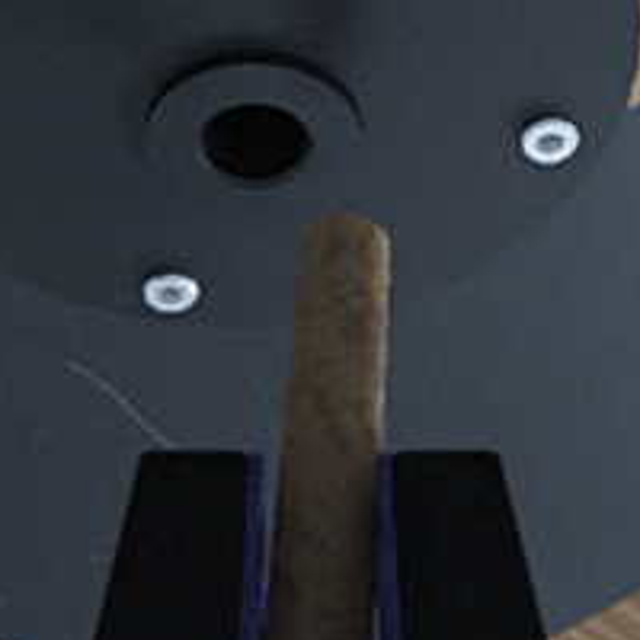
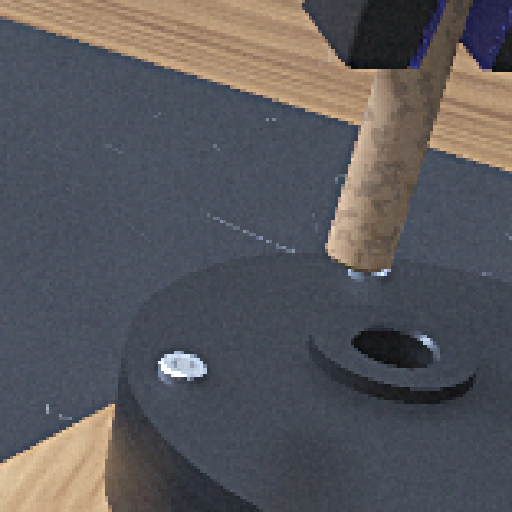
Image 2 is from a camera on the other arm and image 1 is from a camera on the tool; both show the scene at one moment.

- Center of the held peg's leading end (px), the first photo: (345, 237)
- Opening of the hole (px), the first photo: (253, 147)
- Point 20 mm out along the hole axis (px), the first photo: (251, 282)
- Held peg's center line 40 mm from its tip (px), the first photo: (321, 591)
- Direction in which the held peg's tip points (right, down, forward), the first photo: [0.07, -0.62, 0.78]
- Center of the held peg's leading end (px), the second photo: (356, 262)
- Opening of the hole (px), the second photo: (394, 345)
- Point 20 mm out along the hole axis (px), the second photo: (425, 220)
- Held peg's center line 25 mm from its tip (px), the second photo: (407, 92)
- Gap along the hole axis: 14.1 mm
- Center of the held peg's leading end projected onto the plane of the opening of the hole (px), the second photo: (336, 350)
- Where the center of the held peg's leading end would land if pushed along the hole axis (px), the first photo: (341, 144)

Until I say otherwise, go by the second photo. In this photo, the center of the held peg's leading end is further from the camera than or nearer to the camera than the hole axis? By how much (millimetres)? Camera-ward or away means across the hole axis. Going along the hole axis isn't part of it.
Nearer, 6.1 mm

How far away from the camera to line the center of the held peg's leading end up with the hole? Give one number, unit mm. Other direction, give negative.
6.1

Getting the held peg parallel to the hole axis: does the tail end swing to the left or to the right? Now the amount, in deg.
Left, 3°

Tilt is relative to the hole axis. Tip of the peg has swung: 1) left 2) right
1

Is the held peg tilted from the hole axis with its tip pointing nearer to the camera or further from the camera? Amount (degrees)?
Nearer, 4°

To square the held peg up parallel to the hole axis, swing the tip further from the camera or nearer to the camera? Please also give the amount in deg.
Further, 4°
